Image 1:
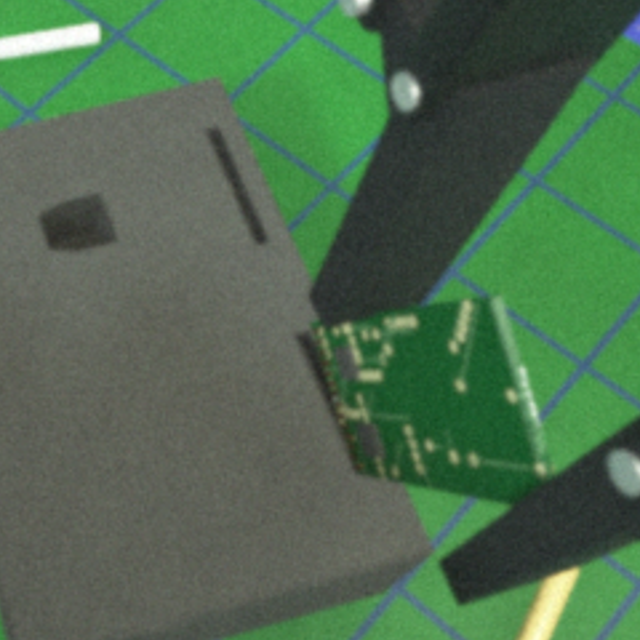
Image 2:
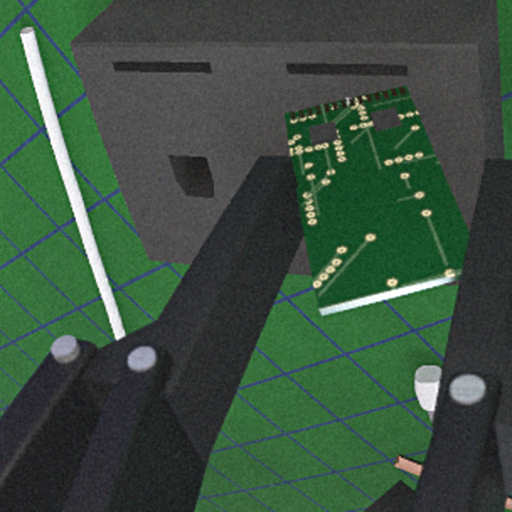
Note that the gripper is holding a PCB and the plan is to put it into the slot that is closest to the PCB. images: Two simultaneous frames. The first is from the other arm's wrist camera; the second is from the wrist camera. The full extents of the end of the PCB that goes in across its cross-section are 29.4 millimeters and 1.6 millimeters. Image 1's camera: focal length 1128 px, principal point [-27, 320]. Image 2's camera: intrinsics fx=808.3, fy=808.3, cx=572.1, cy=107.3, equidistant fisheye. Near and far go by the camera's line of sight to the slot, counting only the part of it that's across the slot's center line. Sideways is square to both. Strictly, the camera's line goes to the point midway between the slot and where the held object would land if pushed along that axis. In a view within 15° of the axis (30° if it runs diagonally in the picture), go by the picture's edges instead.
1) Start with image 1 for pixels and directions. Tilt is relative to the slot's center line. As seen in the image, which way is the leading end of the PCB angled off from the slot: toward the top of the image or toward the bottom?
top
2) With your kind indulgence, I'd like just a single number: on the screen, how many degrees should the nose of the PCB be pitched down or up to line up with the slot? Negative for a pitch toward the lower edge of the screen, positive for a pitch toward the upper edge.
-23°
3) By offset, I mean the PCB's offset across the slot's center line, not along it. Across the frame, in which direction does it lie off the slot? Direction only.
left
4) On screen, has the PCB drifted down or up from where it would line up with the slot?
Down
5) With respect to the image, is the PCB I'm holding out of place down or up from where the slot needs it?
down
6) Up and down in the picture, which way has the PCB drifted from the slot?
Down
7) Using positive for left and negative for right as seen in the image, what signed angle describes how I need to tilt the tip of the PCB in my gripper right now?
-6°
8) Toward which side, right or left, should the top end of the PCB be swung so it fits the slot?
left
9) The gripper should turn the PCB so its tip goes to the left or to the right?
So the tip goes to the right.
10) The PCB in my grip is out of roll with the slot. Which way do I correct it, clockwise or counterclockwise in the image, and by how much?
Clockwise, by 2°.
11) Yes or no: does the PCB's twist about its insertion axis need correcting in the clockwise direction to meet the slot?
Yes
